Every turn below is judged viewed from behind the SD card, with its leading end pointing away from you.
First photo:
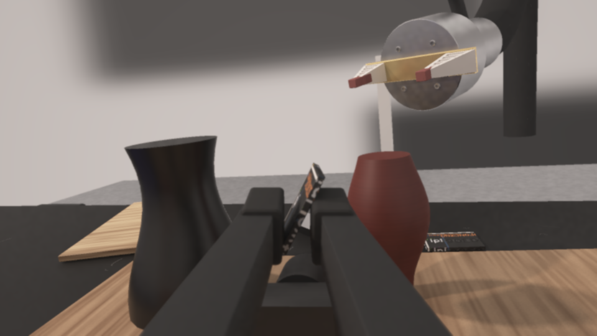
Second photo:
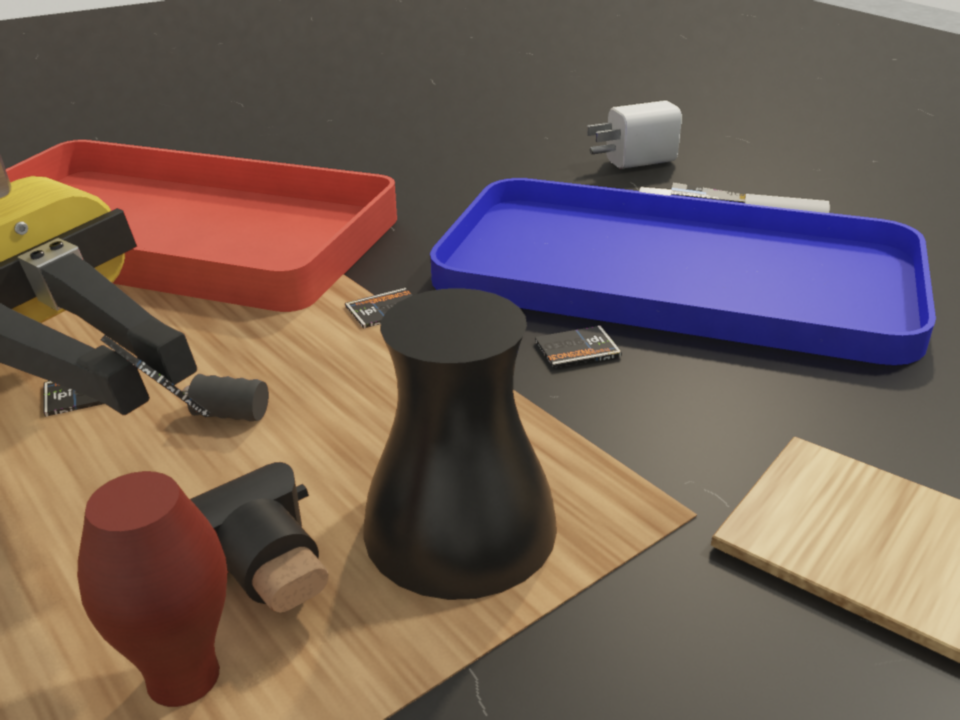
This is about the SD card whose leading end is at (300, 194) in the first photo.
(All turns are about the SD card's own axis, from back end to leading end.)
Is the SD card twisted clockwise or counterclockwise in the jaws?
Clockwise
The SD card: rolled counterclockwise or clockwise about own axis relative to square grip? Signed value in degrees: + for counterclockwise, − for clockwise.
-26
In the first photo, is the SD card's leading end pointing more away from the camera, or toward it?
Away
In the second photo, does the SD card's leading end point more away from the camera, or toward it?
Toward
